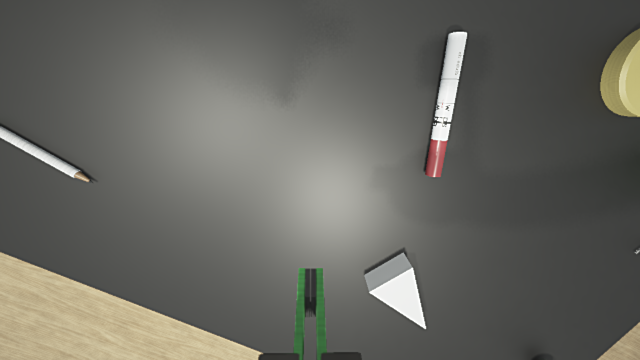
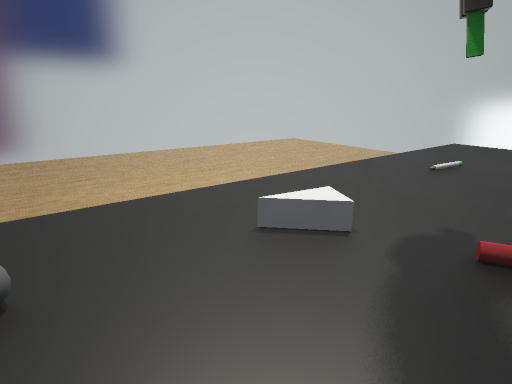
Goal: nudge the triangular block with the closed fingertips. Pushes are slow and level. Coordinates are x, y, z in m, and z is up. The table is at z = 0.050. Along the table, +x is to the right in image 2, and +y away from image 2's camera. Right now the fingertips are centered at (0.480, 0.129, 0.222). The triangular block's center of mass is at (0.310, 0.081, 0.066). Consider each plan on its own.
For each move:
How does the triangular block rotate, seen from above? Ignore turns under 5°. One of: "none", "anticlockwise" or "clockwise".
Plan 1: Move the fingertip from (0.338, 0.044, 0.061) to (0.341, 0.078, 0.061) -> anticlockwise
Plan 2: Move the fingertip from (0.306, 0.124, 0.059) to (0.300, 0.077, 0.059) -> anticlockwise
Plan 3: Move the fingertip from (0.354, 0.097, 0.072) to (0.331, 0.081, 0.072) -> clockwise
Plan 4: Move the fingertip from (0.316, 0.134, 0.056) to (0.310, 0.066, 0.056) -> clockwise
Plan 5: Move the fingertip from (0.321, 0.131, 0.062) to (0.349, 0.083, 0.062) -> clockwise
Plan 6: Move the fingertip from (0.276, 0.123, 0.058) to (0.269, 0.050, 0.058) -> anticlockwise
